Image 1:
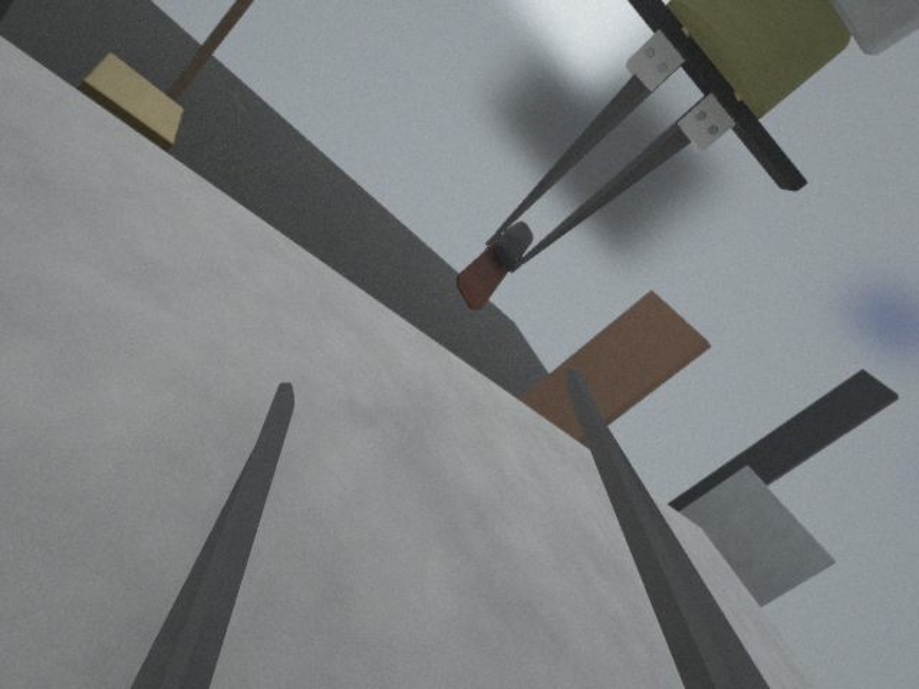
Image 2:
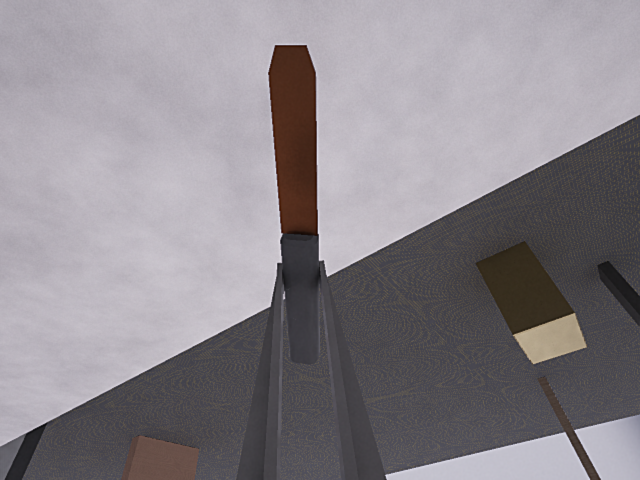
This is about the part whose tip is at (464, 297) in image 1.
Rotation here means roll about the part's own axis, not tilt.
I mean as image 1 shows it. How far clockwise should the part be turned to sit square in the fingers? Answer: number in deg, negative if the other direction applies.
-12.4
